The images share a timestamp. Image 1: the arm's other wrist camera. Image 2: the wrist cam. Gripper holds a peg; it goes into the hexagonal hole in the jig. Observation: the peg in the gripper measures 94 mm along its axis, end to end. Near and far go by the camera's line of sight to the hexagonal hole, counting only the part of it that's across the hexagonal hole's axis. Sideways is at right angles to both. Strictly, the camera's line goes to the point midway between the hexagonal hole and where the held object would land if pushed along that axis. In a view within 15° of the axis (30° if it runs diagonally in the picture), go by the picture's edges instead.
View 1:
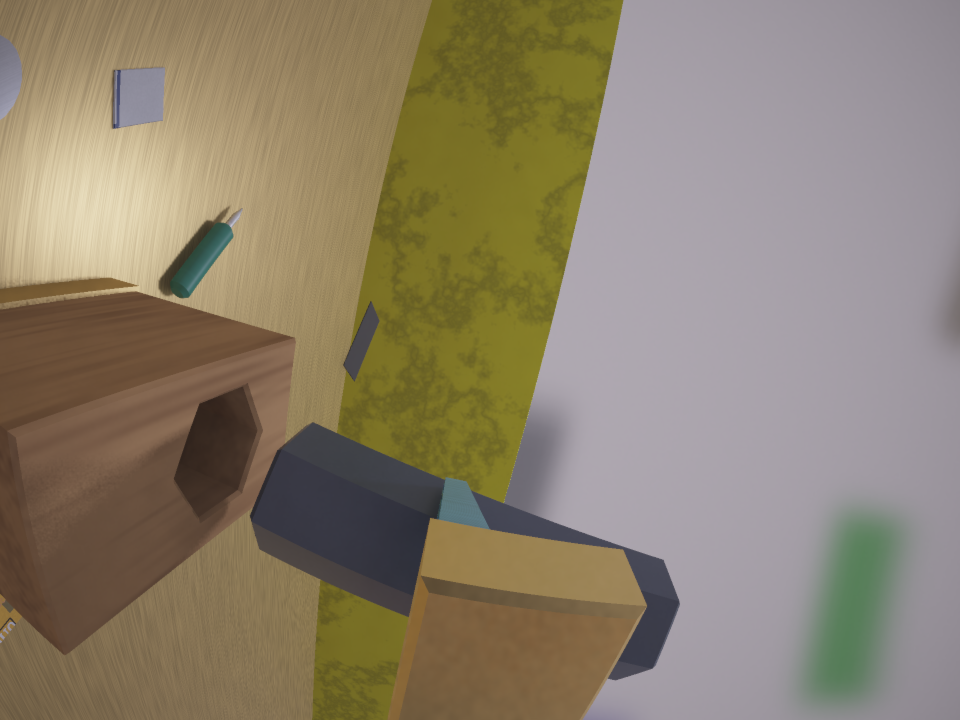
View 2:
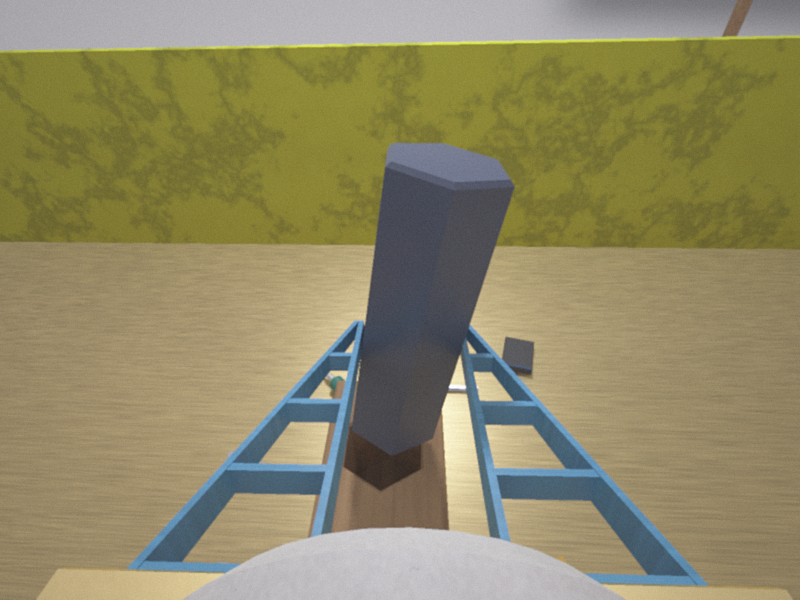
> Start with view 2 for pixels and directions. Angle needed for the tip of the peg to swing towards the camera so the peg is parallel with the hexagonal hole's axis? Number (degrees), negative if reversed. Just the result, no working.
-4

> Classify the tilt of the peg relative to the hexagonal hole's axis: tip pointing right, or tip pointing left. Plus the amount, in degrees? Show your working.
Tip at (392, 417)
50 mm back along its center line: (416, 309)
If it were straight, that would be at (387, 318)
The difference has a component of 29.7 px right
At about 3.44 px/mm, that's 29.7 / 3.44 = 8.6 mm
Its tail end leans asin(8.6 / 50) = 10° that way, so its tip points left
Answer: Left, 10°

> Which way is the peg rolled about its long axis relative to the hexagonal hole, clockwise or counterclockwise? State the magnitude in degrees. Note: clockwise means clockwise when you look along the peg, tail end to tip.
Counterclockwise, 1°

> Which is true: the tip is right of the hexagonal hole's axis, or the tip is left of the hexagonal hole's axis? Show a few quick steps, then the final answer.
Tip at (392, 417), hexagonal hole at (383, 445)
Gap along the axis ≈ 15.1 mm
Pushed straight in, it lands at (393, 438)
Its miss has a component of 10.7 px right
Scale that way ≈ 2.57 px/mm
Offset = 10.7 / 2.57 = 4.2 mm
Answer: Right

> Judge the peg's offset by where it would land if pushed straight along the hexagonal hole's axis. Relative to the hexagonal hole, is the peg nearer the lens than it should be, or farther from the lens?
Farther

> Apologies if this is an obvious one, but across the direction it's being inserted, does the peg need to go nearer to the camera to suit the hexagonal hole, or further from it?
nearer
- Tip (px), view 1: (280, 484)
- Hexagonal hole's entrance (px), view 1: (222, 453)
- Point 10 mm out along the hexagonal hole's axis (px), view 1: (256, 467)
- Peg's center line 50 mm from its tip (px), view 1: (480, 570)
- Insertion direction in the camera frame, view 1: [-0.96, -0.25, 0.13]
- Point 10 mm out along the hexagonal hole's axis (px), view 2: (382, 431)
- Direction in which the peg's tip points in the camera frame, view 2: [-0.14, 0.81, 0.57]
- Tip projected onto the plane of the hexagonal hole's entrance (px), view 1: (229, 462)

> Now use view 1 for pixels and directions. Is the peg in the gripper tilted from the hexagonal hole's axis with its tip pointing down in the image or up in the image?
Up

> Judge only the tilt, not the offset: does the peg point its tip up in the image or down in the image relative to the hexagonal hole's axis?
Up

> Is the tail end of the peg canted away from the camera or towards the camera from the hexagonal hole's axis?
Away

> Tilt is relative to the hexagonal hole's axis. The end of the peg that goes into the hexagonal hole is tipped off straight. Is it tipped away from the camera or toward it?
toward

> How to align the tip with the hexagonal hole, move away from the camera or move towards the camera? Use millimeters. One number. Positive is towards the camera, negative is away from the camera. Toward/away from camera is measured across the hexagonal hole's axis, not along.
4.7

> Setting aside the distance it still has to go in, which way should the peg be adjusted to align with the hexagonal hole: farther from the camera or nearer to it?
Nearer
